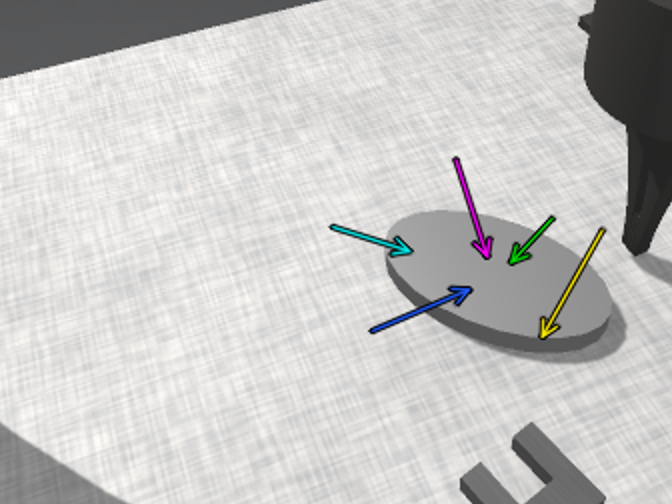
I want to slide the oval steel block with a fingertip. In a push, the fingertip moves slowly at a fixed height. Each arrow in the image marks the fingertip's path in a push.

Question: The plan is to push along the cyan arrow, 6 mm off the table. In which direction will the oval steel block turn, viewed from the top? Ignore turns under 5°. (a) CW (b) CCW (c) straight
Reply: c
